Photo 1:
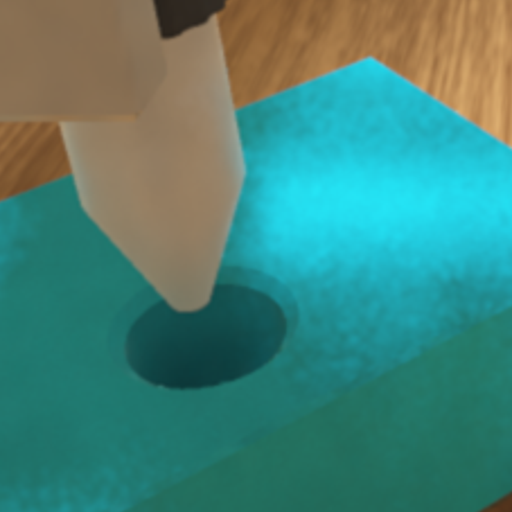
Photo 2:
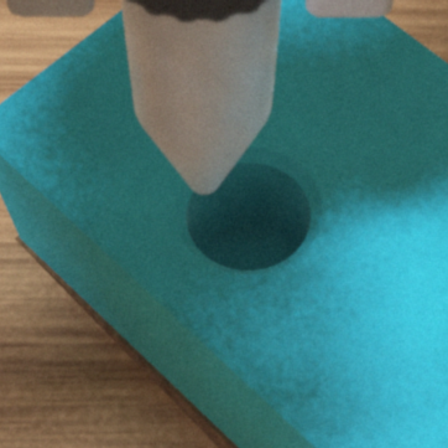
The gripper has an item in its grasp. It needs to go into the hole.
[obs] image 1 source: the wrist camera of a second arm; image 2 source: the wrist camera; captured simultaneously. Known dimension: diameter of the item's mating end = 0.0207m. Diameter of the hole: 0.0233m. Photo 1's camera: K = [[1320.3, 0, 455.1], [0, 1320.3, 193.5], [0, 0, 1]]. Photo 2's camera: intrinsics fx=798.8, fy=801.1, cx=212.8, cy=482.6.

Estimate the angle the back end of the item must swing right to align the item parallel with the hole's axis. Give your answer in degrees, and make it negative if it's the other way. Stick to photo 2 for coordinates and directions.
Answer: -2
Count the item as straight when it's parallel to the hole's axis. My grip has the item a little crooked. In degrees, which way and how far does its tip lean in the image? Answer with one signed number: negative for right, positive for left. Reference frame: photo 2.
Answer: 2°
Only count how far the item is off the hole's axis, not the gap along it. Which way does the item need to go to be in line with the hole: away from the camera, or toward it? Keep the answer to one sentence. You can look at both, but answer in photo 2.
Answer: It needs to go away from the camera.
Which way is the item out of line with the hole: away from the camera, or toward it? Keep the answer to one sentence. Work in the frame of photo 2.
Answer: It is out of line toward the camera.
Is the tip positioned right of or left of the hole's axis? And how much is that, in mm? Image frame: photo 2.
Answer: left, 7.7 mm
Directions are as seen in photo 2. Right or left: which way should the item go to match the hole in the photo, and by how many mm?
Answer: Right, 7.7 mm
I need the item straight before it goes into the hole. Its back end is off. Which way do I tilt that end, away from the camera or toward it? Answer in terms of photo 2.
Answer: Toward the camera.
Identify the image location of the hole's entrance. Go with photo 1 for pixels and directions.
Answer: [203, 323]
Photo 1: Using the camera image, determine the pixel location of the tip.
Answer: [190, 299]
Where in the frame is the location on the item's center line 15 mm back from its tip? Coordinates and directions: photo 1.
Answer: [168, 205]
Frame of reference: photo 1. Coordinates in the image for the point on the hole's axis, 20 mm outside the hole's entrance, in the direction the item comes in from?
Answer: [180, 209]
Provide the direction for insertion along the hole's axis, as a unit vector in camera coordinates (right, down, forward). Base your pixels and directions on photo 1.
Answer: [0.05, 0.82, 0.57]
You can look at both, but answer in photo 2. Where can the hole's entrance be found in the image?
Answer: [248, 208]
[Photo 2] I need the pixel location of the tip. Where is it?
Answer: [204, 181]
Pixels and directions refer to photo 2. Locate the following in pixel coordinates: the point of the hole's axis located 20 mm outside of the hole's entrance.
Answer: [249, 132]
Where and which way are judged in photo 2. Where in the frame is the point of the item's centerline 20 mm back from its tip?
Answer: [202, 90]
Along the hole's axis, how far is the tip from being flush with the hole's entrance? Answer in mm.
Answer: 10.8 mm
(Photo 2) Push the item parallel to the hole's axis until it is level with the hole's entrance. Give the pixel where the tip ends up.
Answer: [206, 219]
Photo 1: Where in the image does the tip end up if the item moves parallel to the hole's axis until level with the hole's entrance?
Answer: [203, 360]
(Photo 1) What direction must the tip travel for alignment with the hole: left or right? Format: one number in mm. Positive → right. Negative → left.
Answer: 1.1
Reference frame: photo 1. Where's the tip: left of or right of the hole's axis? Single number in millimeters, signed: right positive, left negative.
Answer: -1.1
